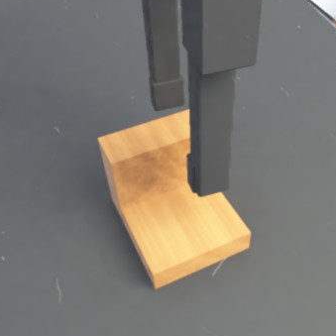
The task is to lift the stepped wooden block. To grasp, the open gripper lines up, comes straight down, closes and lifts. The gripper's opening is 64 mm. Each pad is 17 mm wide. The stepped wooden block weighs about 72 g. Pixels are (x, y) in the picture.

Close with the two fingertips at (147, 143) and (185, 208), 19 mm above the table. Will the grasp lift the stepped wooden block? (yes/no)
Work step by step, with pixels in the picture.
Way in: clear.
The fingers overlap it by 34 mm from their tips.
Width at the pads: 23 mm
Once gripped, the pads press on it head-on.
Weight: about 72 g
Center of mass: (167, 189), 14 mm horizontally from the middle of where it's gripped
The pads can hold that.
Answer: yes
